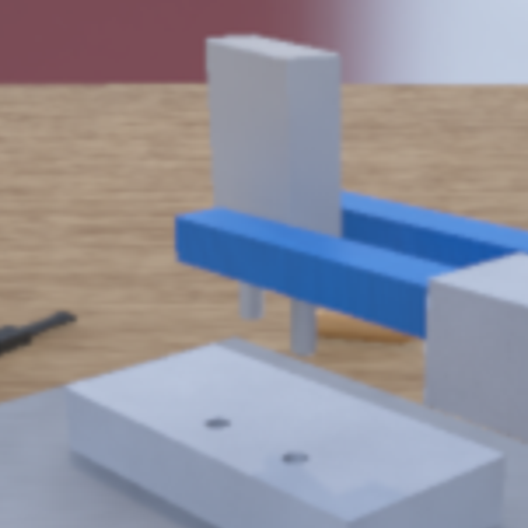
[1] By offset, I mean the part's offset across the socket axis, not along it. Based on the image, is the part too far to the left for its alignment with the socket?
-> No
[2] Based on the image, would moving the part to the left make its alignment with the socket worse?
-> No
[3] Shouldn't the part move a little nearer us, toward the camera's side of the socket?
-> No
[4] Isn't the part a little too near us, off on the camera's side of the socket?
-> Yes
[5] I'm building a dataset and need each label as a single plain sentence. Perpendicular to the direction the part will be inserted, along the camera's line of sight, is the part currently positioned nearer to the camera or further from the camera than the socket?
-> It is positioned nearer to the camera.
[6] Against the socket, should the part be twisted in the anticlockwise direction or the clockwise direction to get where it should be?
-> anticlockwise
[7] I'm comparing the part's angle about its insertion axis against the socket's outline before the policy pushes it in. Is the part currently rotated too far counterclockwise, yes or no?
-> No.
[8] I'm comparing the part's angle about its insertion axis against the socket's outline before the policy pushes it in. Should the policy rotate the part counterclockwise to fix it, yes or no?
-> Yes.
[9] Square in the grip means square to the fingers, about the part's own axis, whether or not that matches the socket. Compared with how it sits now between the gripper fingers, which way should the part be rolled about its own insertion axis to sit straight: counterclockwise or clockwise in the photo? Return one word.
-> counterclockwise
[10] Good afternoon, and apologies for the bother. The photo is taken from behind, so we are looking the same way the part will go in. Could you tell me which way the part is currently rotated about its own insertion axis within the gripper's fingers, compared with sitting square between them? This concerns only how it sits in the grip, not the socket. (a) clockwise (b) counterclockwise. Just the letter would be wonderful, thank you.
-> a
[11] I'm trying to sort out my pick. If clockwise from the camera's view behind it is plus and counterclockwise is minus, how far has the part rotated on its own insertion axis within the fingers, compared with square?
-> 17°
